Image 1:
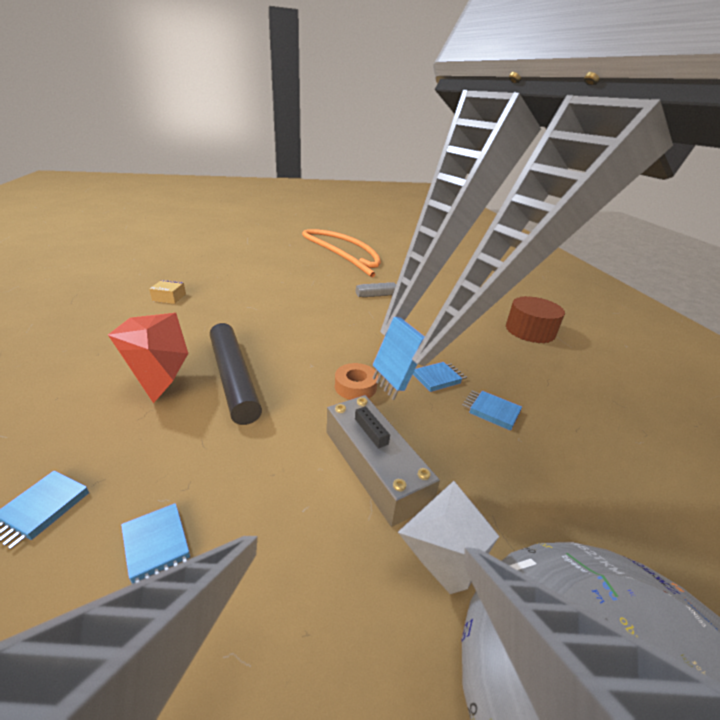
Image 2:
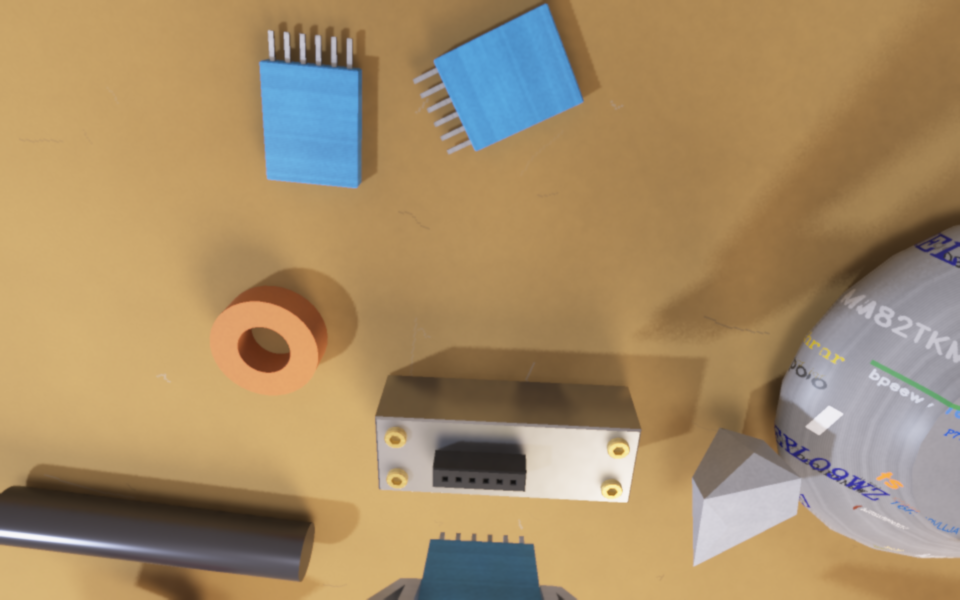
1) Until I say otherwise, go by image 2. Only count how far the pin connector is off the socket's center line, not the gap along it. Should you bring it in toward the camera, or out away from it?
Out away from it
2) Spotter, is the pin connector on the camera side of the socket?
Yes
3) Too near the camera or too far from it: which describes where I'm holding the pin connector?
Too near the camera.
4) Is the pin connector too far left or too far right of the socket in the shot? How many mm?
Right, 1 mm
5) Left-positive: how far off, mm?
-1 mm
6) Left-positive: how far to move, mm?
1 mm
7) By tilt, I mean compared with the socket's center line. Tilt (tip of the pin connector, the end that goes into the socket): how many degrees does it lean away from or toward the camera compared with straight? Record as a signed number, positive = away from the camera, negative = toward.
20°
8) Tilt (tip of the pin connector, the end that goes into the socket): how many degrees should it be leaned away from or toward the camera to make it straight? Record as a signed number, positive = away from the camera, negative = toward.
-20°
